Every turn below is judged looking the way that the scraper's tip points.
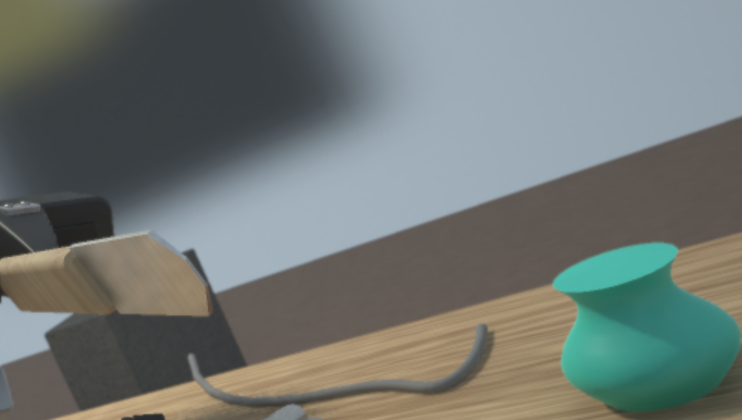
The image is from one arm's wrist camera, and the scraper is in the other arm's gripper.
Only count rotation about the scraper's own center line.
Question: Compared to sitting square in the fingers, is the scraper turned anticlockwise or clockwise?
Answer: clockwise
